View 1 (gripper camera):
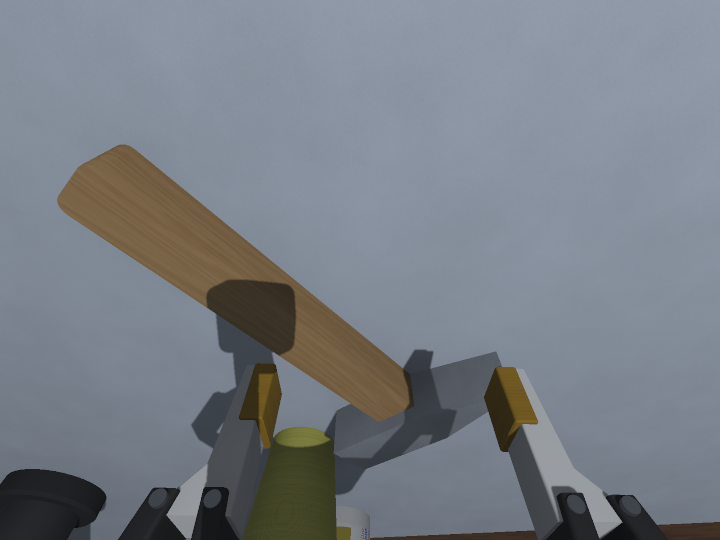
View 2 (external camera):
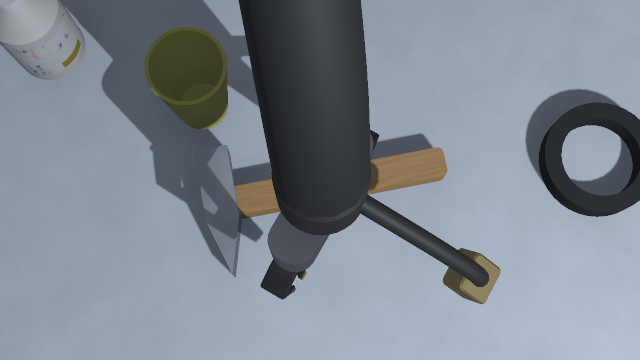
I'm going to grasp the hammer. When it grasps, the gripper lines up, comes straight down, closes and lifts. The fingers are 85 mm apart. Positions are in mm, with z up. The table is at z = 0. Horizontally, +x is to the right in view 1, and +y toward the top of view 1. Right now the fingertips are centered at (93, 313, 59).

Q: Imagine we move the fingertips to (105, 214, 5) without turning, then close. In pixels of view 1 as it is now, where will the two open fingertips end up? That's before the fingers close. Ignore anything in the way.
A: (330, 401) and (452, 403)

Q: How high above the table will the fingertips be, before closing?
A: 5 mm

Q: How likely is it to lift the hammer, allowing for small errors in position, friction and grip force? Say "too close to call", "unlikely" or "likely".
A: too close to call
